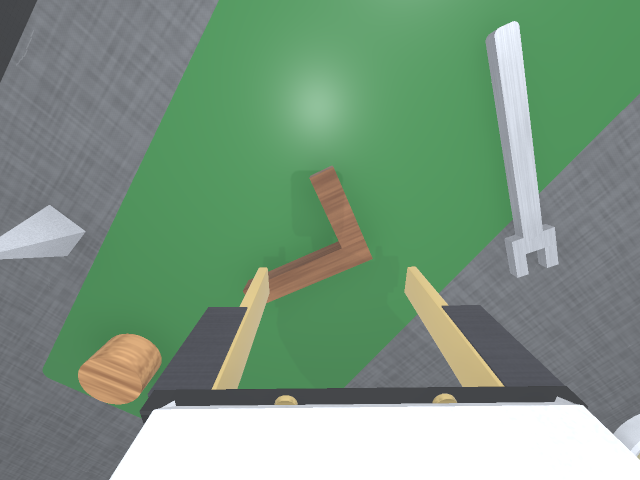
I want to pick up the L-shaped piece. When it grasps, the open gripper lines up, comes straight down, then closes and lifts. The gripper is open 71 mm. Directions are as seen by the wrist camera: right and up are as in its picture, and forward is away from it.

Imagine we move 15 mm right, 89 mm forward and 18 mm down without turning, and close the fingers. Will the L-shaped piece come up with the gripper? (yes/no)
no
